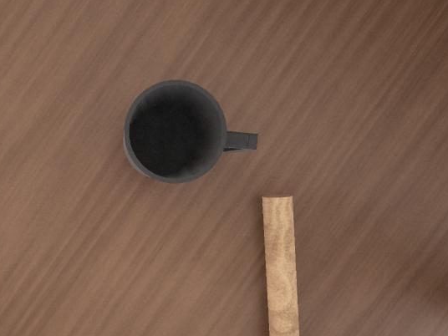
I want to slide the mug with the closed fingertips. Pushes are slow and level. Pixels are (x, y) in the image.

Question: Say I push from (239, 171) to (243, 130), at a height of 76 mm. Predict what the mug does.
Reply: It slides, and turns counterclockwise by about 20° (seen from above).
